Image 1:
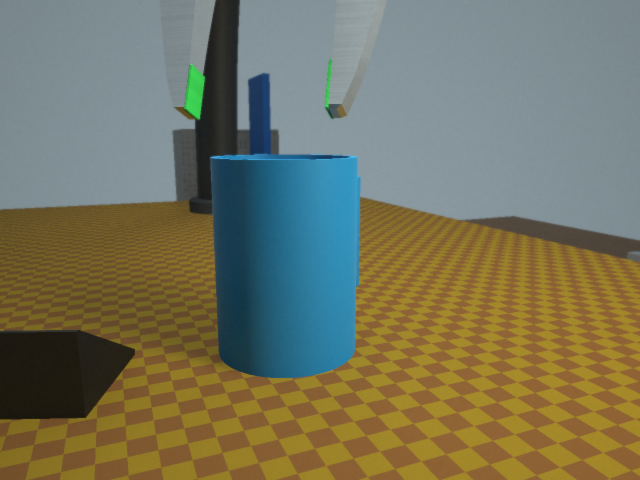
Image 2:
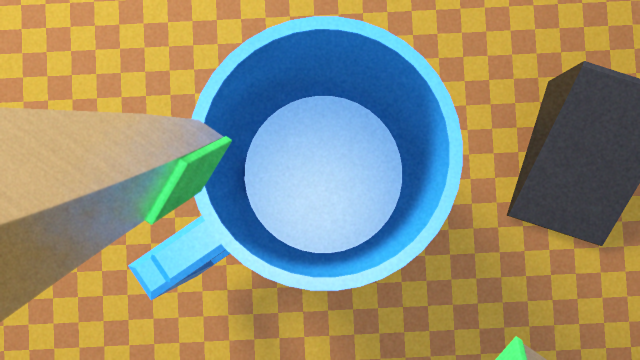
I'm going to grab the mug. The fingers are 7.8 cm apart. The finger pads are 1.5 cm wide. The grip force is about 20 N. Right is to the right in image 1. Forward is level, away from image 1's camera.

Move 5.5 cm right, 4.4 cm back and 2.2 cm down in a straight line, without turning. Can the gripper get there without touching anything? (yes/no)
yes
